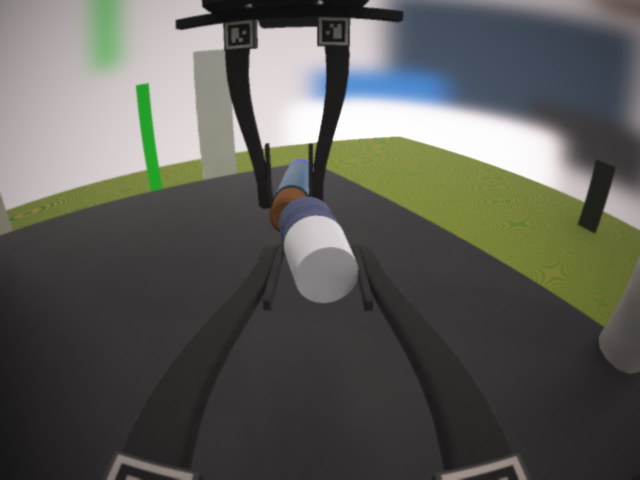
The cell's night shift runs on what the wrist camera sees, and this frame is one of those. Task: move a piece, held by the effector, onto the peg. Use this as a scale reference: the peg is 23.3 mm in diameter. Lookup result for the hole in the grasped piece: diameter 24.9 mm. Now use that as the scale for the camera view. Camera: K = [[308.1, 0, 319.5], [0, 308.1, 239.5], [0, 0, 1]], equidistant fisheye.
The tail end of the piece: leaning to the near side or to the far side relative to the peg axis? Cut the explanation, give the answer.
near side

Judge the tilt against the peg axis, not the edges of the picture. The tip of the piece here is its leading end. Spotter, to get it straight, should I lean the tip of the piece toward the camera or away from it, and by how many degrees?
Toward the camera, 3°

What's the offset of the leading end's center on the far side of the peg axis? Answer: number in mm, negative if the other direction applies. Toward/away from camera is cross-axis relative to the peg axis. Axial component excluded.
-7.6

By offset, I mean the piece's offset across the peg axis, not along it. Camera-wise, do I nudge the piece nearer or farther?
farther

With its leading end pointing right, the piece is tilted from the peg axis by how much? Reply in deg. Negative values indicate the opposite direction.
-10

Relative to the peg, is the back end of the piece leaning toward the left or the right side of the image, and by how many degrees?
Toward the right side, 10 degrees

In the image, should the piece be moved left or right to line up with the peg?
Left
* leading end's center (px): x=306, y=222
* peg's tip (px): x=288, y=217
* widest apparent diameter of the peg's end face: 33 px
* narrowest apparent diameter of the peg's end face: 30 px
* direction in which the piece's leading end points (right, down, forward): [-0.18, -0.40, 0.90]
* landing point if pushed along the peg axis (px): x=307, y=208
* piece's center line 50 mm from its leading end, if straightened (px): x=300, y=273
